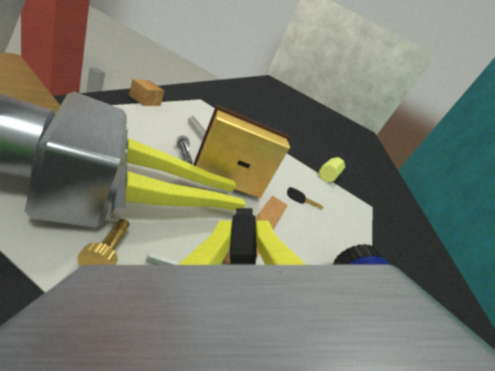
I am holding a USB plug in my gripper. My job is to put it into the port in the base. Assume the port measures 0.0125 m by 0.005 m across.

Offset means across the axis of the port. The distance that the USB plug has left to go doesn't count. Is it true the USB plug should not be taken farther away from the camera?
No
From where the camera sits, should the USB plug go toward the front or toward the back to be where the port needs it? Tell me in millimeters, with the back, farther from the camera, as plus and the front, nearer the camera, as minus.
+3 mm
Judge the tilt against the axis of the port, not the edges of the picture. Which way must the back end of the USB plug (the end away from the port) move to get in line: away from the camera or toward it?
Away from the camera
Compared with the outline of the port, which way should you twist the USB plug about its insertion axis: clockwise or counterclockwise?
Twist it clockwise.
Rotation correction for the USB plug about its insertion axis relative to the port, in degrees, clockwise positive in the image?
+24
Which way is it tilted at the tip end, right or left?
right
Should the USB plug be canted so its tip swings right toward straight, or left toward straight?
Left
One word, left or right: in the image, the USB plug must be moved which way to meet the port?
right
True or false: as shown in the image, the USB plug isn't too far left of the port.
False
